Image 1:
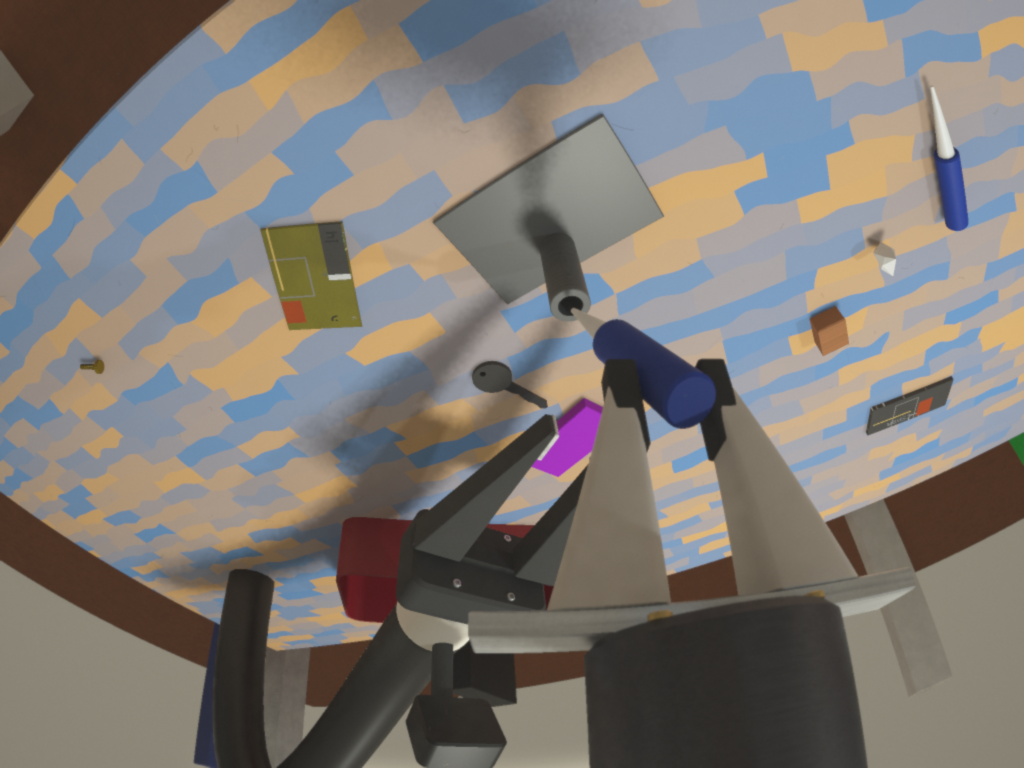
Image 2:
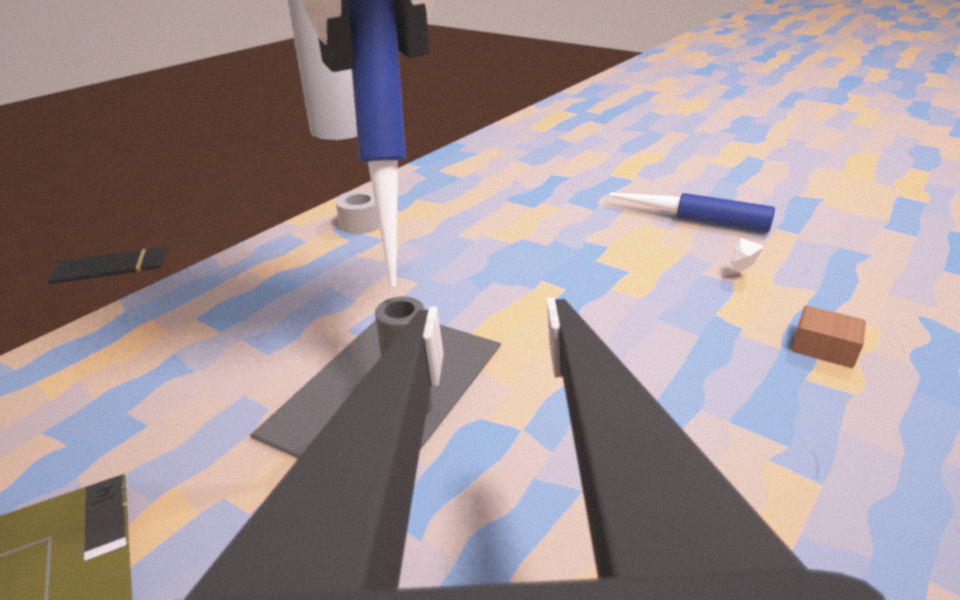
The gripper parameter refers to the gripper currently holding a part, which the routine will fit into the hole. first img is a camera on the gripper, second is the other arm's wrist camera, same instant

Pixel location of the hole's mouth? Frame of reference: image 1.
[570, 306]
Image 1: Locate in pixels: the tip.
[573, 310]
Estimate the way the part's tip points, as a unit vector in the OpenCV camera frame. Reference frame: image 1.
[-0.22, -0.36, 0.91]
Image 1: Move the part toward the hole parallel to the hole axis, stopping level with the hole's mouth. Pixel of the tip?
[570, 298]
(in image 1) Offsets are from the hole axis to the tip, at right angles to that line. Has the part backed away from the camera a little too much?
No
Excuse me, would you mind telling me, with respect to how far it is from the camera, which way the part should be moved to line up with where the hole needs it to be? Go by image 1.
Farther from the camera
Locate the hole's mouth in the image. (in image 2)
[399, 309]
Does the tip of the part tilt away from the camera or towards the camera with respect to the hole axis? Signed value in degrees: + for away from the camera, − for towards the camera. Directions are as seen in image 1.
21
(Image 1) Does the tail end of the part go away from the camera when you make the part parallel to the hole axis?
Yes
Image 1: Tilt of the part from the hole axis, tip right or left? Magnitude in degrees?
Left, 15 degrees
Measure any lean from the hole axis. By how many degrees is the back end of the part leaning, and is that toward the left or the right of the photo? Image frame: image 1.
15°, toward the right.
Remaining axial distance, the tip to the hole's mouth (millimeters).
8.1 mm
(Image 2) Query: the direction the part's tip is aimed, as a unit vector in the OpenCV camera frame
[0.06, 0.99, 0.15]
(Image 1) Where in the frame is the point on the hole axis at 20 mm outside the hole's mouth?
[577, 335]
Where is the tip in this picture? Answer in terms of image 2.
[392, 285]
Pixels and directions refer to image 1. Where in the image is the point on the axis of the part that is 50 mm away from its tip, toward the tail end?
[620, 346]
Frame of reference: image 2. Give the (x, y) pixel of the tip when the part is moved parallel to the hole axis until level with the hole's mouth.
[395, 304]
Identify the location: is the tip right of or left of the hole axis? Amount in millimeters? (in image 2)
Left, 1.5 mm
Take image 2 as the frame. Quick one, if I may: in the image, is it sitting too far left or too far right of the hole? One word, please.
left
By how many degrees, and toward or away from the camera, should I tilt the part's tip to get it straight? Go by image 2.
25 degrees, away from the camera.
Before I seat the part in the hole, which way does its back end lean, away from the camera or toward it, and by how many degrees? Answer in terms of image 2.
Away from the camera, by 25 degrees.
